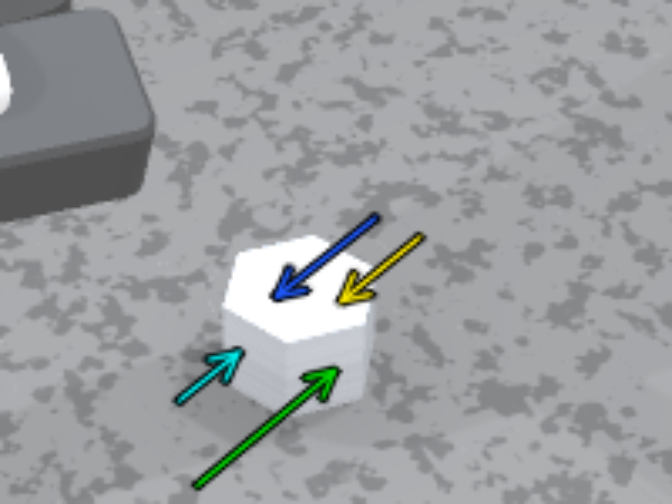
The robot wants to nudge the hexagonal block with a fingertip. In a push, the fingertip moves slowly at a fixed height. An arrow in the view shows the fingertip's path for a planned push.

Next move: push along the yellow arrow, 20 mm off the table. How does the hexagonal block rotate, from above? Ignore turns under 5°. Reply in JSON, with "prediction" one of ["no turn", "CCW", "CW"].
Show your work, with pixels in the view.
The push goes from (419, 237) to (341, 300).
In the view, it goes mostly left.
The center of mass is at (299, 326). Projected to the push's height, it's at (300, 308).
The push's line passes below the center of mass.
Pushing left, below the center of mass, turns it clockwise.
Answer: {"prediction": "CW"}
